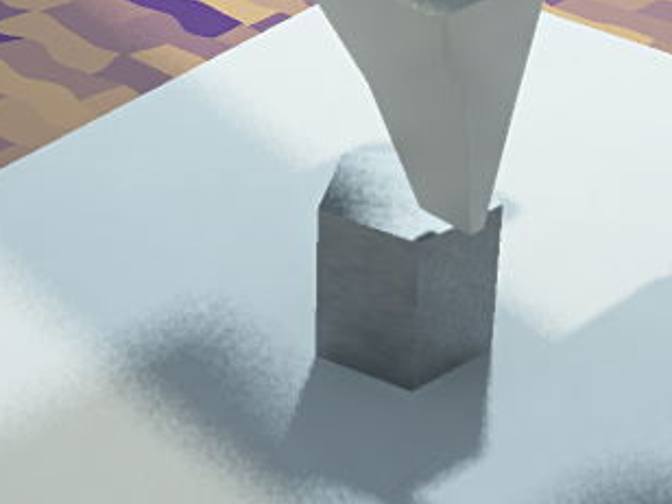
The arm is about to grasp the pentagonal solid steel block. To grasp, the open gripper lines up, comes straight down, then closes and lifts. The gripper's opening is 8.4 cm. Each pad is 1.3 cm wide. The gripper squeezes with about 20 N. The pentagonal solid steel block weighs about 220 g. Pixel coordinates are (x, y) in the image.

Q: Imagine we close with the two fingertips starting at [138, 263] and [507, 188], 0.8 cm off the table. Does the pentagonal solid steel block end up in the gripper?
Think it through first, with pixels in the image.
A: Way in: clear.
Between the pads: nothing. They close 0.7 cm to the side of it.
Answer: No.
